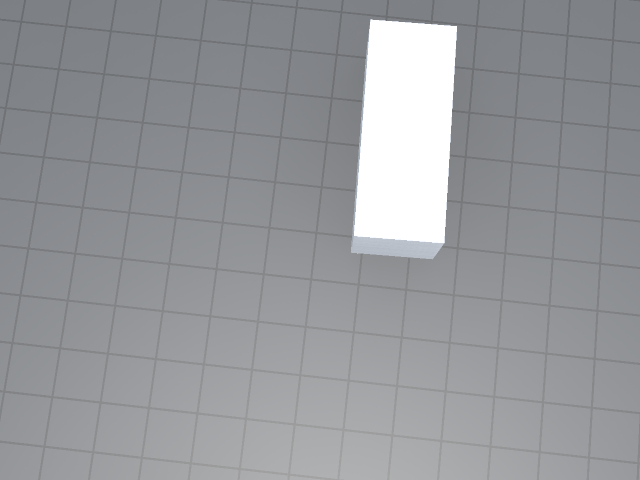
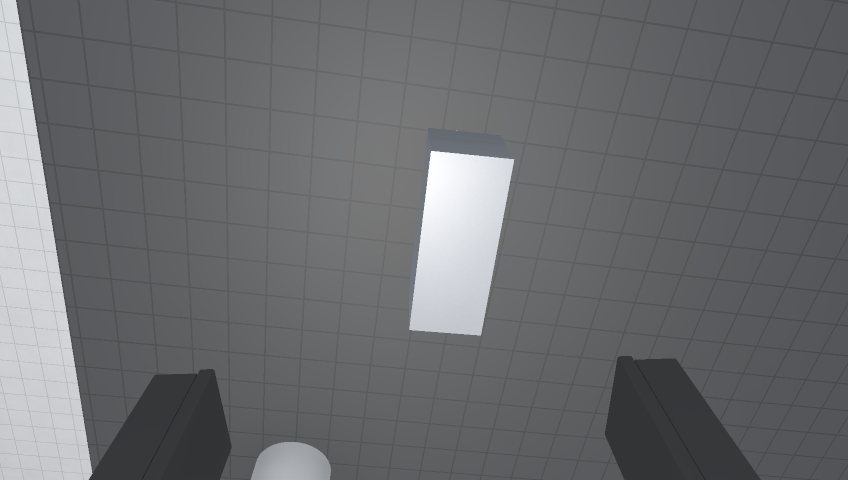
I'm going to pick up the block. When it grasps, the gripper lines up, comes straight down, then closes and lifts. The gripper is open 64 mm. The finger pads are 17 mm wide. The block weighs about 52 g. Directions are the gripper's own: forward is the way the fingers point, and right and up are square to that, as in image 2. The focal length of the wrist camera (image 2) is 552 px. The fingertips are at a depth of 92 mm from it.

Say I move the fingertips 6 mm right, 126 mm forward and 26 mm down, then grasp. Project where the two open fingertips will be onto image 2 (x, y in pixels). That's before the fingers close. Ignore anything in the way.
(346, 231) and (509, 227)

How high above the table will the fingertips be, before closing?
7 mm

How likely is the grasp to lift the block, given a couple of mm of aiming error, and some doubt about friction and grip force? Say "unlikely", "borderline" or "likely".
likely
